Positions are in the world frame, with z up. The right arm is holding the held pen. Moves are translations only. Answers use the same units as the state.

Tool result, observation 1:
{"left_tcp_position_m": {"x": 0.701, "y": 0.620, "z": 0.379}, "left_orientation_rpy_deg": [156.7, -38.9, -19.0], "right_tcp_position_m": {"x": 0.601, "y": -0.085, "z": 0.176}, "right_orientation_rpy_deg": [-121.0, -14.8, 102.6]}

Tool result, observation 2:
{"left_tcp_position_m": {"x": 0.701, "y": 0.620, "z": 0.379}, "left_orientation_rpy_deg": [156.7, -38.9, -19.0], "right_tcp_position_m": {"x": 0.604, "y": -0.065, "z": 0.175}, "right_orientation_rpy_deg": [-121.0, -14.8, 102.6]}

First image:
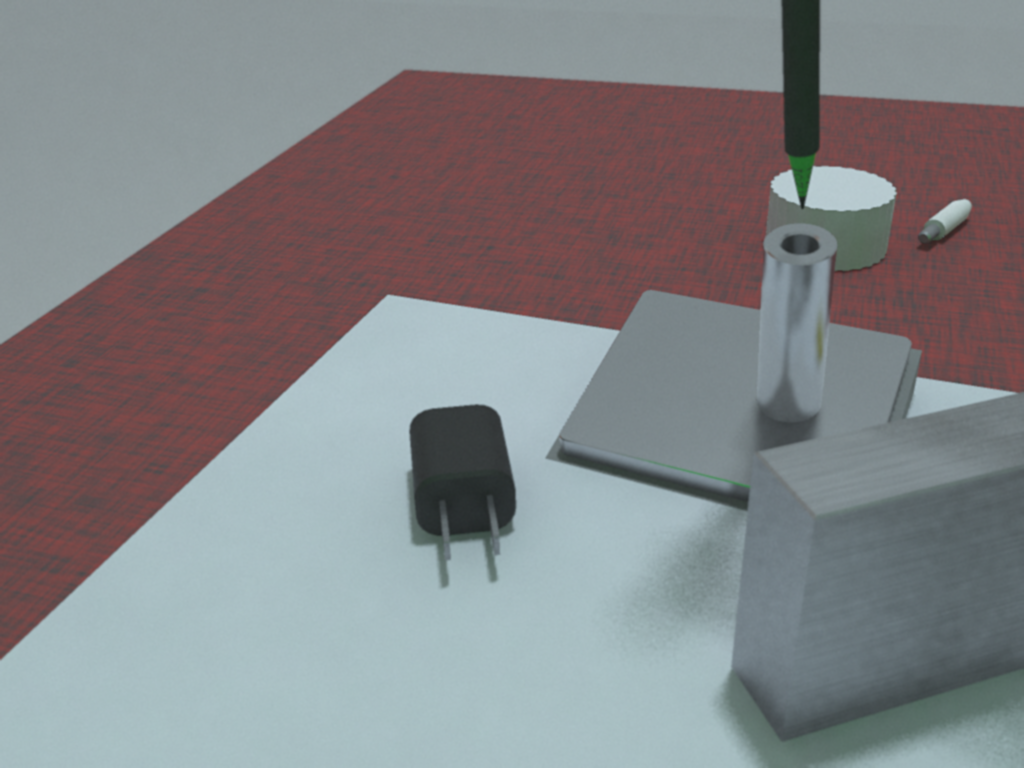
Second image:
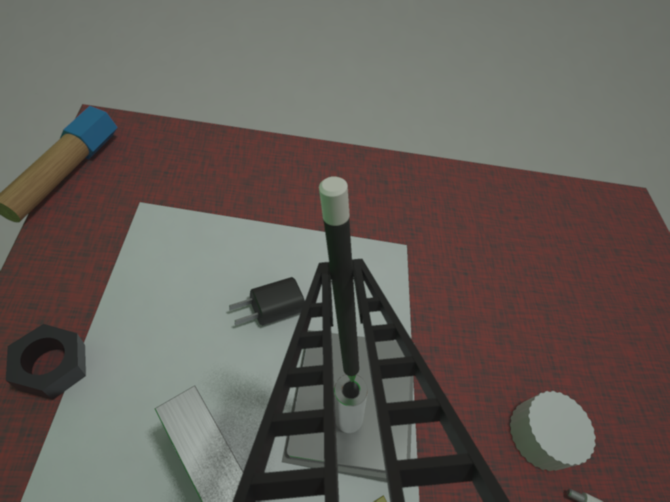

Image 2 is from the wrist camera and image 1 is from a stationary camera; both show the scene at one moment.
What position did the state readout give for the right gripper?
{"x": 0.604, "y": -0.065, "z": 0.175}
